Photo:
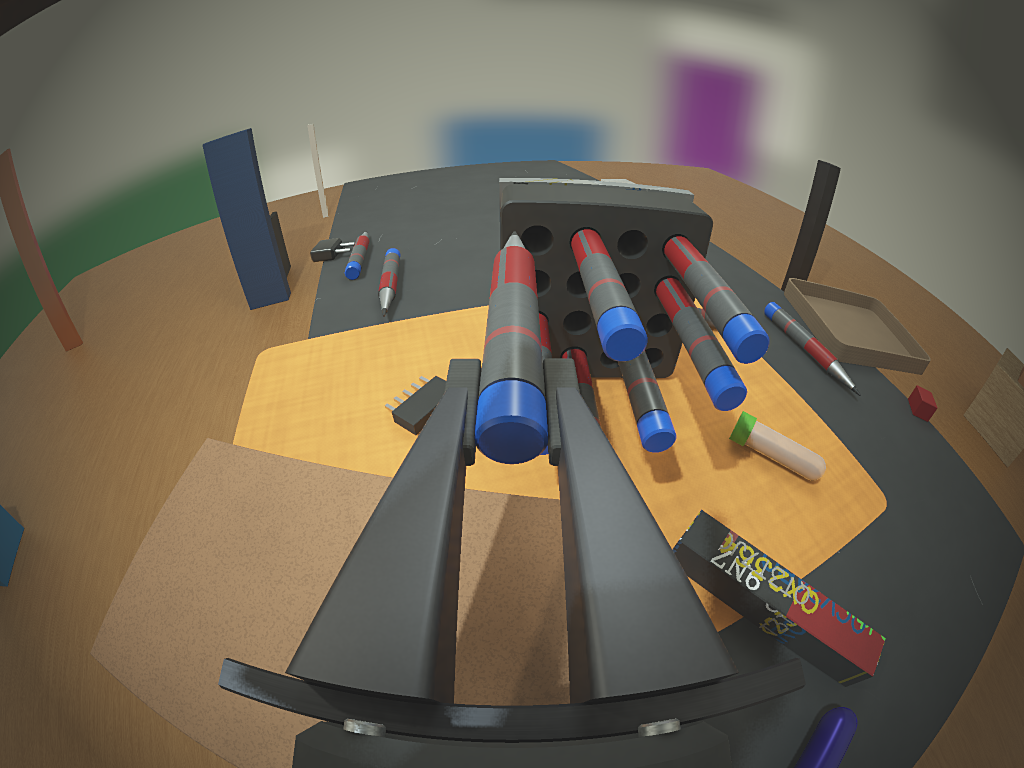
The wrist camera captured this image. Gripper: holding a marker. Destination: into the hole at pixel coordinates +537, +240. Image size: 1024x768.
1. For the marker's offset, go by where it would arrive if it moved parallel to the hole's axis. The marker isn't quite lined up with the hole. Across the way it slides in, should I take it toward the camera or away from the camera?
away

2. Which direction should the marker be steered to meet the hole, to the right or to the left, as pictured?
It should be steered to the right.

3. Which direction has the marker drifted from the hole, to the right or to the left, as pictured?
It has drifted to the left.

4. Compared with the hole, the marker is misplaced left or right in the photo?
Left
